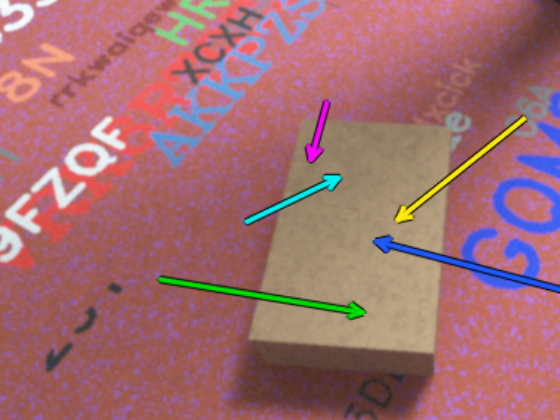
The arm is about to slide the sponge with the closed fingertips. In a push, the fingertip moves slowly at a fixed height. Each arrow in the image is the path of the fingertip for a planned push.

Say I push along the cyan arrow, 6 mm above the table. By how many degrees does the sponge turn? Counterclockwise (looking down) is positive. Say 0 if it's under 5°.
-26
